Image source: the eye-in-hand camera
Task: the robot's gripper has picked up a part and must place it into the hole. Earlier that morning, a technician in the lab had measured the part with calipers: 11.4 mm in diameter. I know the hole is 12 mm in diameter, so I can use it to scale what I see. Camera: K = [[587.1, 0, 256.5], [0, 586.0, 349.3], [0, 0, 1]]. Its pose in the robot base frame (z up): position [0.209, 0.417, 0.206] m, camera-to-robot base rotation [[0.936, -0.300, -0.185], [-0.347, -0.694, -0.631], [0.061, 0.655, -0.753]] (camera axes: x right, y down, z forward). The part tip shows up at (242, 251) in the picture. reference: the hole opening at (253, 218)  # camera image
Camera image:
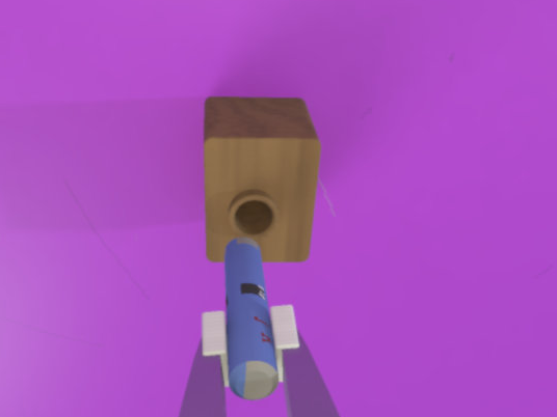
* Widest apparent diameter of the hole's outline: 38 px
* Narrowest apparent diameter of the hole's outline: 34 px
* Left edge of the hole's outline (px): (234, 220)
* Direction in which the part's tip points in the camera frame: [-0.06, -0.59, 0.81]
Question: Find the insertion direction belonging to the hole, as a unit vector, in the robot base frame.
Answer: [0.00, 0.00, -1.00]
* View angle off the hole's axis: 28.6 deg
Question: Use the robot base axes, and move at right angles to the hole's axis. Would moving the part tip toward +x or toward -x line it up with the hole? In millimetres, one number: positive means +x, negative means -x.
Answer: 6.6
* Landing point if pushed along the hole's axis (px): (241, 242)
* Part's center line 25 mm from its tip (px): (245, 291)
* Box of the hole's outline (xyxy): [234, 201, 272, 235]
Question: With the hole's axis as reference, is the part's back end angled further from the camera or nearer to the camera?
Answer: Nearer
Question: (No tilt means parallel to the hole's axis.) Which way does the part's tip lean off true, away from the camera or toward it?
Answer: Away
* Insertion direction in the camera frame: [-0.06, -0.65, 0.75]
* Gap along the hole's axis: 5.7 mm
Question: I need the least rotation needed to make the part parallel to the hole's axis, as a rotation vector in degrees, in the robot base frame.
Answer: [5, -2, 0]
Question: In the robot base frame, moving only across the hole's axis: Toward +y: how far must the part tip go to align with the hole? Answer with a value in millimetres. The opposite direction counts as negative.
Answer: 6.3
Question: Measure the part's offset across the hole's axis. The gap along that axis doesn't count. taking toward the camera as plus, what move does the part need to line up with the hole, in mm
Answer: +7.9 mm
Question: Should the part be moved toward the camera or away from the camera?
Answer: toward the camera
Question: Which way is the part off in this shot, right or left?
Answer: It's off to the left.
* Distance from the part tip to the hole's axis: 9.1 mm
